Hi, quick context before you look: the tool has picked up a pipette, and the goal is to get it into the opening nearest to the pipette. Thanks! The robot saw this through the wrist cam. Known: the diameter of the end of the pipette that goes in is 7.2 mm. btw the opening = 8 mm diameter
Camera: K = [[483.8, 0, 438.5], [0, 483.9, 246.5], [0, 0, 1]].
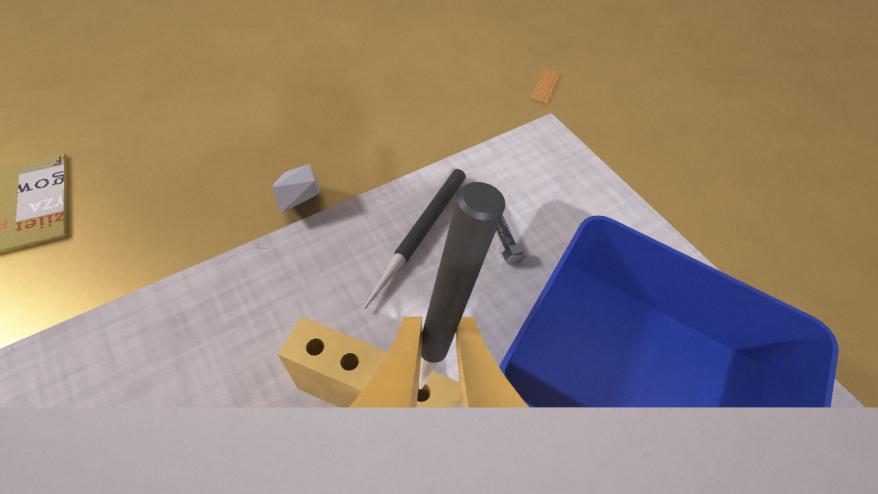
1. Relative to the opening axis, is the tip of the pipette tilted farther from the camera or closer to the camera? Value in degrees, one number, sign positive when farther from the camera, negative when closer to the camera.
-1
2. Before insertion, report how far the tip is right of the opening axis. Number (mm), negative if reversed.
-0.5
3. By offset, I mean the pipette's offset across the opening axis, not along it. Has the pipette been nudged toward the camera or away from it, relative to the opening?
Toward it
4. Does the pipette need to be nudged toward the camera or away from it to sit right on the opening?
Away from it
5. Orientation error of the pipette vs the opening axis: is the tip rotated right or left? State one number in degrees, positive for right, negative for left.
-4
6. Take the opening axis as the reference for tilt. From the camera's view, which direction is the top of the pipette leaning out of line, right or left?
Right
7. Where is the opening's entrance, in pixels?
(421, 392)
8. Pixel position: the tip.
(420, 387)
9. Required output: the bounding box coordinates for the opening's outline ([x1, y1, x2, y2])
[411, 383, 430, 401]
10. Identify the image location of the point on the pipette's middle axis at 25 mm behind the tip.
(427, 365)
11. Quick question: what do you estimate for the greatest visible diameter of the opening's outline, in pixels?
19
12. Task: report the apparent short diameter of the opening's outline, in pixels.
19
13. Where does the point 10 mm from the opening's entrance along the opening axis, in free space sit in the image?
(422, 385)
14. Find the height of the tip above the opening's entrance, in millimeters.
11.5
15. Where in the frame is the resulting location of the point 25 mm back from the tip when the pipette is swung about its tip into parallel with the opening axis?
(422, 366)
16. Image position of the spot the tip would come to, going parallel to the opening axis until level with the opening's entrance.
(419, 396)
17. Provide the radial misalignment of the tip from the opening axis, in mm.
1.7
